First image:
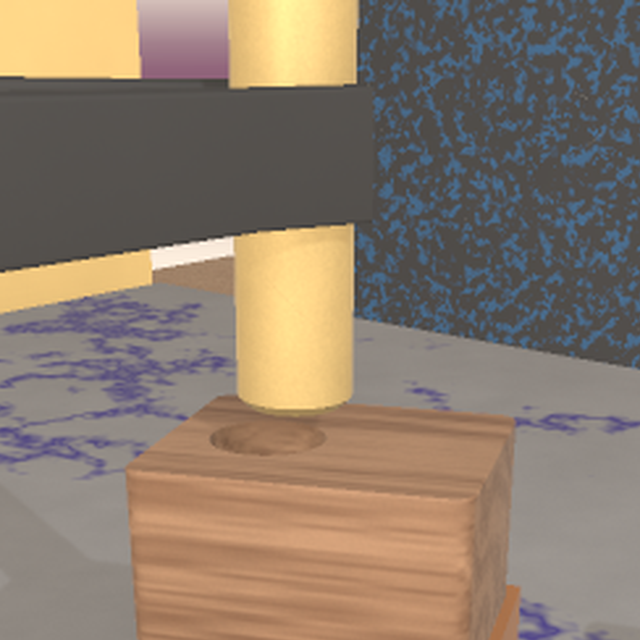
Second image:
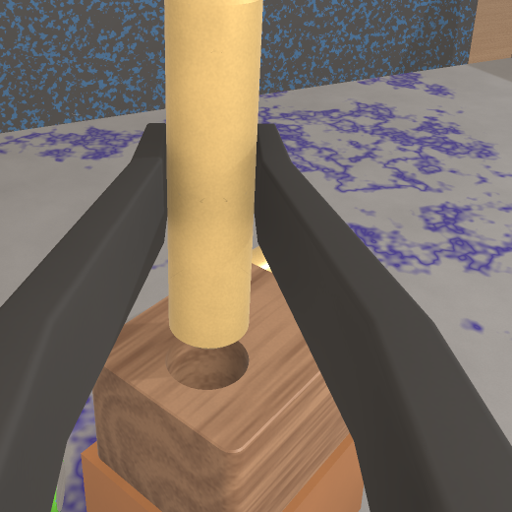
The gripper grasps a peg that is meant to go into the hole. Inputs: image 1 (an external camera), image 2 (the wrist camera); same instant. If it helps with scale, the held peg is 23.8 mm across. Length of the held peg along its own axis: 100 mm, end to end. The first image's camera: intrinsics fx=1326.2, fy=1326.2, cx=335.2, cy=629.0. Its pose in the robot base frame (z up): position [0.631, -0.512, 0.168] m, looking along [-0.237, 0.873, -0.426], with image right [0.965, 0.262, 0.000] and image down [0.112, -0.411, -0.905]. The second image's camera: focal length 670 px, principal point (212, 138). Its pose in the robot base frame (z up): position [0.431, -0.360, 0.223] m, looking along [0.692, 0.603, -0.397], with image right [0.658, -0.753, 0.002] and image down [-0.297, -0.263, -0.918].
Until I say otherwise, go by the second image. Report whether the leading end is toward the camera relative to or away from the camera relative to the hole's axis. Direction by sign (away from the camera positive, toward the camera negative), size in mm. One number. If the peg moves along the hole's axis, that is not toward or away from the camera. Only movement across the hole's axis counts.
6.1
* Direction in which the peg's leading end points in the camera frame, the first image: [-0.01, 0.90, 0.43]
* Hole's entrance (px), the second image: (207, 358)

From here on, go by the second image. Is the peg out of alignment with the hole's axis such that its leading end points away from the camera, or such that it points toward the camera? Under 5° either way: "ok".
ok

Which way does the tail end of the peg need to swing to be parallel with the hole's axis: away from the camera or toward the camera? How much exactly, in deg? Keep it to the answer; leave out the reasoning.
0°
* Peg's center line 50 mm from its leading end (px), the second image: (211, 175)
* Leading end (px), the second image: (208, 326)
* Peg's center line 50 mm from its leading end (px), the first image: (293, 148)
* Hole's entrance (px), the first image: (268, 437)
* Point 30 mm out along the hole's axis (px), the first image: (264, 292)
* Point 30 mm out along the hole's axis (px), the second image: (207, 273)

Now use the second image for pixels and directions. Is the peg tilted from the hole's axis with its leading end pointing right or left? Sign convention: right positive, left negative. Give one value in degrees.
-1
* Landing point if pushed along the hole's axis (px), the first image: (295, 434)
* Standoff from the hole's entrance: 6.9 mm
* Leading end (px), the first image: (295, 402)
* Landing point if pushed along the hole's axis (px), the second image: (208, 344)
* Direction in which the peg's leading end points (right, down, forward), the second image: [-0.01, 0.92, 0.39]
